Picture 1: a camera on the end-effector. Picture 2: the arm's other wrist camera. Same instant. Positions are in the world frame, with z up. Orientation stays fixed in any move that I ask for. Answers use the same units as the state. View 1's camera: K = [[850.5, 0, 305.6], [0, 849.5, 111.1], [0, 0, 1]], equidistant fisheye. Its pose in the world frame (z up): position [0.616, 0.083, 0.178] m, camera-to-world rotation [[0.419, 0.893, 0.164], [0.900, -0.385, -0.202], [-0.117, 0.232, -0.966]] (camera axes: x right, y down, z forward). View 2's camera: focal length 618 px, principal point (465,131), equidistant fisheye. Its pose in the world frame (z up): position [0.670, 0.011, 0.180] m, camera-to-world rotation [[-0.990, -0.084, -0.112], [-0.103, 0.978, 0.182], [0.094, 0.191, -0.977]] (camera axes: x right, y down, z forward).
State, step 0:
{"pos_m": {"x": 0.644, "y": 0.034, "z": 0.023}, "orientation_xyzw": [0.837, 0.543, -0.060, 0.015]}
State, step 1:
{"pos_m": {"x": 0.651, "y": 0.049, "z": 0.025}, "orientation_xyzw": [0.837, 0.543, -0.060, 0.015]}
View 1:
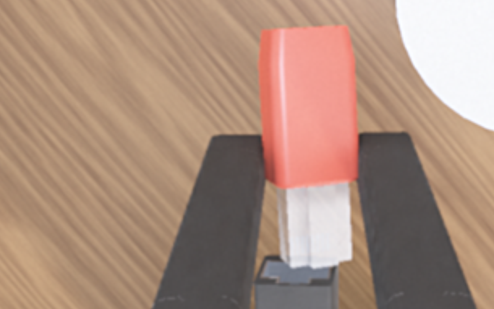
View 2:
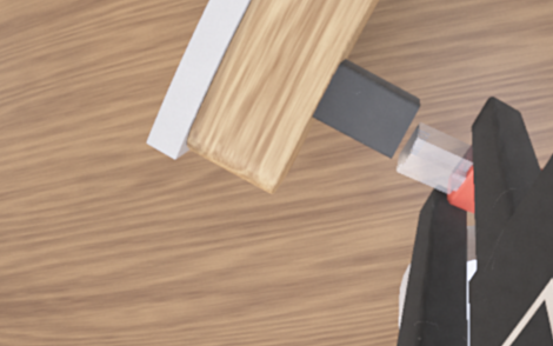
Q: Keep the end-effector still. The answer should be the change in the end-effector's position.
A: {"x": 0.000, "y": 0.000, "z": 0.000}
